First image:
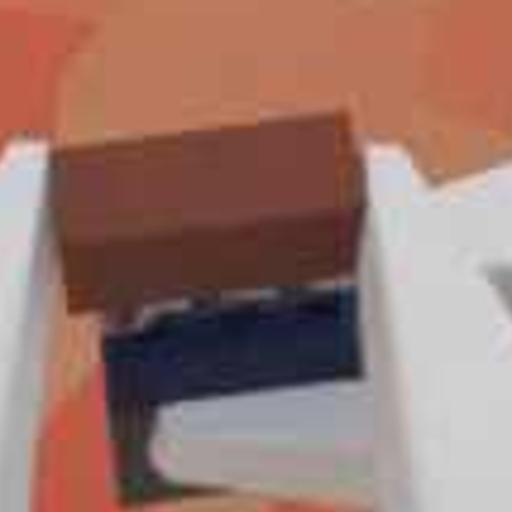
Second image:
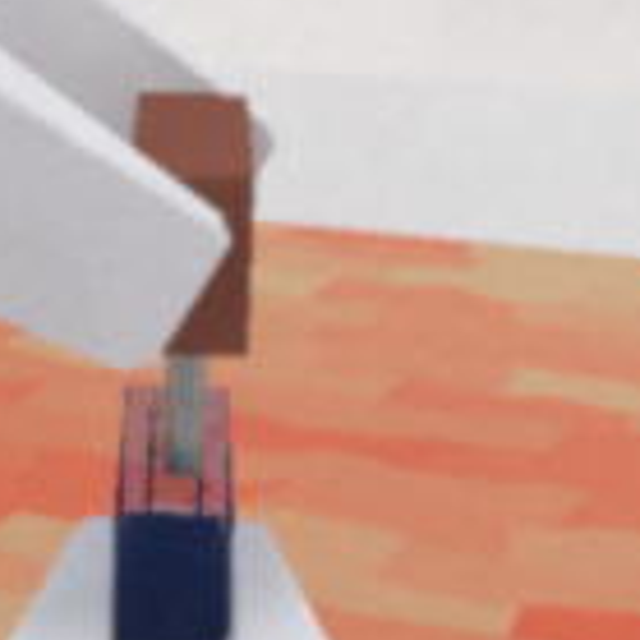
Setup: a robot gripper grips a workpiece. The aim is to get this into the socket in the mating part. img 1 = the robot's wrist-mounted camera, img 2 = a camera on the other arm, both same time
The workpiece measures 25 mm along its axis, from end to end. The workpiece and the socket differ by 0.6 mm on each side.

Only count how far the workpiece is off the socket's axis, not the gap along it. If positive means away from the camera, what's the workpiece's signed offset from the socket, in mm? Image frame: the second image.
+2.4 mm
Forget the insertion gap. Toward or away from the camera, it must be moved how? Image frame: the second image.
Toward the camera
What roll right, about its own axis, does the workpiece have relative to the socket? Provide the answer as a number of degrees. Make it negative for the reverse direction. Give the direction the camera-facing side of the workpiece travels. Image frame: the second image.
0
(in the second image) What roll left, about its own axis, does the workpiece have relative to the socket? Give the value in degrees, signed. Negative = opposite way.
0
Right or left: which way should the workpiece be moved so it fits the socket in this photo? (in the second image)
left
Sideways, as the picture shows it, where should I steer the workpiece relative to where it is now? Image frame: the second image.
Further left
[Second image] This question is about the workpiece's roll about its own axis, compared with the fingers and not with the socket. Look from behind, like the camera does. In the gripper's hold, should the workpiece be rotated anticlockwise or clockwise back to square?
It should be rotated clockwise by 9 degrees.
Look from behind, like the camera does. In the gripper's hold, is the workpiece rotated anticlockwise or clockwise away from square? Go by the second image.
It's rotated anticlockwise by 9 degrees.
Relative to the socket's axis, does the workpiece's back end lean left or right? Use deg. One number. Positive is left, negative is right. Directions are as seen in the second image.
0
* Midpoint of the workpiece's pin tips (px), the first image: (205, 302)
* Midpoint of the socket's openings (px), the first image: (232, 306)
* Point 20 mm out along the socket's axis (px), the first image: (236, 206)
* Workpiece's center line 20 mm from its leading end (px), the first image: (206, 202)
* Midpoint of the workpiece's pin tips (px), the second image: (184, 428)
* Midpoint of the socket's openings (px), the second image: (176, 442)
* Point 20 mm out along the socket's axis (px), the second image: (182, 200)
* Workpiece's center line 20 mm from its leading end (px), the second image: (190, 189)
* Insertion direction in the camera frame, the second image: [-0.03, 0.90, 0.44]
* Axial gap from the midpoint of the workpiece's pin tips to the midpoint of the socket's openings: 0.2 mm
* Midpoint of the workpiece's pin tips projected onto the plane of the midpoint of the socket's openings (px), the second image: (184, 430)
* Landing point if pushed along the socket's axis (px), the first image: (205, 303)
